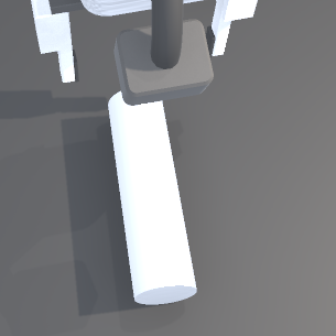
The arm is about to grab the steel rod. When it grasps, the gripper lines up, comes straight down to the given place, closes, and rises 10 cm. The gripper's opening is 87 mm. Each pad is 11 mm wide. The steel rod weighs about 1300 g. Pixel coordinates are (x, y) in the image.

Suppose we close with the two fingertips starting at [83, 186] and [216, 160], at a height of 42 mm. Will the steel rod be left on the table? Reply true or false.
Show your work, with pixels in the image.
Way in: clear.
Between the pads: nothing. They close 3 mm short of it.
Answer: true
